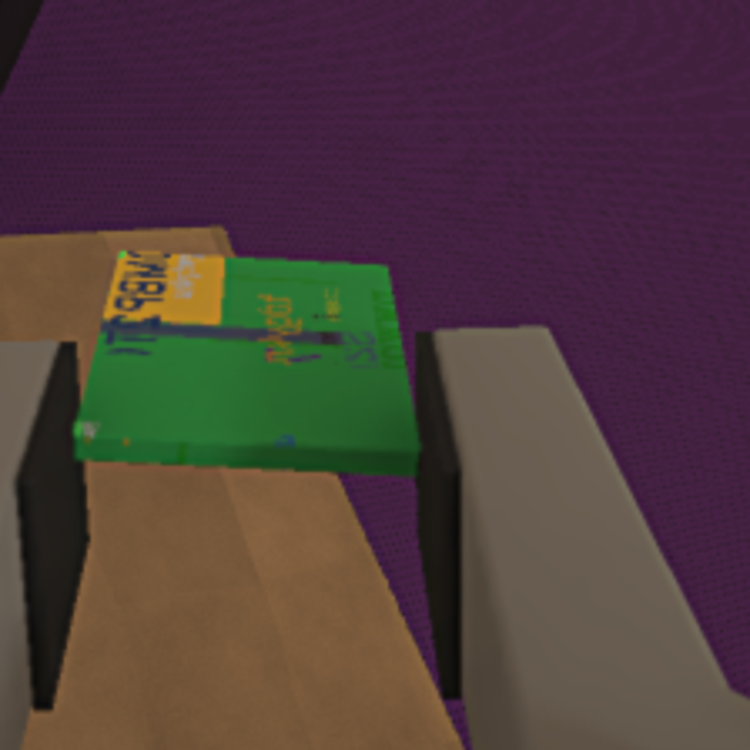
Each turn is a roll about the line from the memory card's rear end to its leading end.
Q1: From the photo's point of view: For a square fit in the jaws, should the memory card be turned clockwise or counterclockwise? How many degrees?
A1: 5 degrees counterclockwise
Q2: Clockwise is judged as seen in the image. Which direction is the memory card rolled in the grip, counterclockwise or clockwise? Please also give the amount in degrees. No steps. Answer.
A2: 5 degrees clockwise
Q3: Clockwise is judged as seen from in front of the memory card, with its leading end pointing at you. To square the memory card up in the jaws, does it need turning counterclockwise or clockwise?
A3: clockwise
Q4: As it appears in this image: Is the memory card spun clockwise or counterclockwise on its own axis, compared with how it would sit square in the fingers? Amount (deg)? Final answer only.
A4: 5 degrees clockwise
